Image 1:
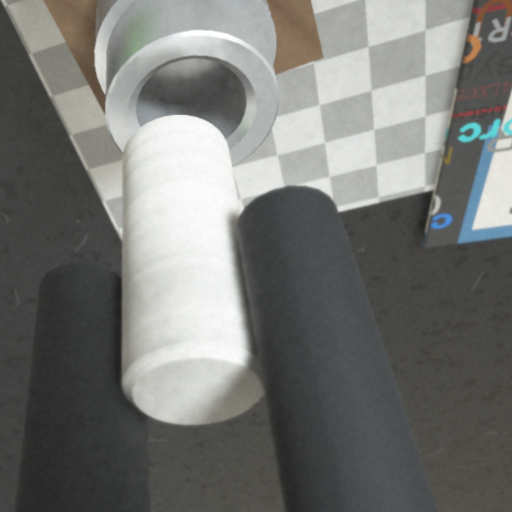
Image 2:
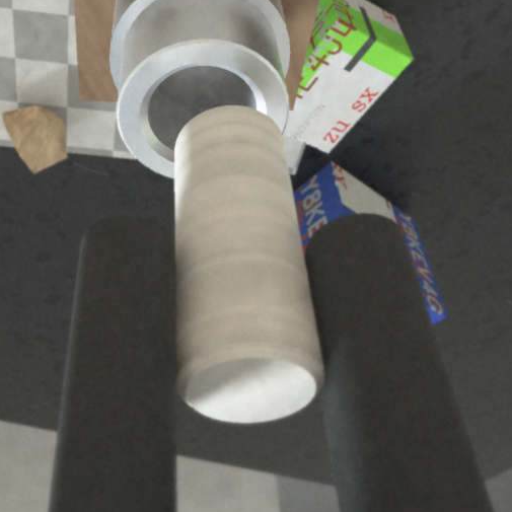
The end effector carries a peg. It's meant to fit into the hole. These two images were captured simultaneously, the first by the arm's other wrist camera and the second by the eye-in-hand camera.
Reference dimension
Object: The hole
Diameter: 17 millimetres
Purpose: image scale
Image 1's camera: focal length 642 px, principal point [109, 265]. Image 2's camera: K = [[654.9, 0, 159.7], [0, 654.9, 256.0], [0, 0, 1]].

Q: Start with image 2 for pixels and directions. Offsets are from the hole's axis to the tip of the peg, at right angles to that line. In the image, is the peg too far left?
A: No
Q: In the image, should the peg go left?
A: Yes
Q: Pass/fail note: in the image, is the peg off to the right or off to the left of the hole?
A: Off to the right
